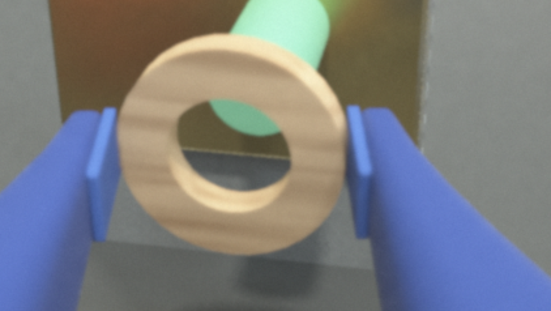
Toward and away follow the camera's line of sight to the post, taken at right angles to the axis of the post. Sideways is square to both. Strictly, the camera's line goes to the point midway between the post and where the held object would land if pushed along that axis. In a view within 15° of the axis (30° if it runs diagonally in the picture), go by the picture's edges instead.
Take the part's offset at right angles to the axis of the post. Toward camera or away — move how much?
2.3 mm toward the camera.
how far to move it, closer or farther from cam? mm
closer, 2.3 mm
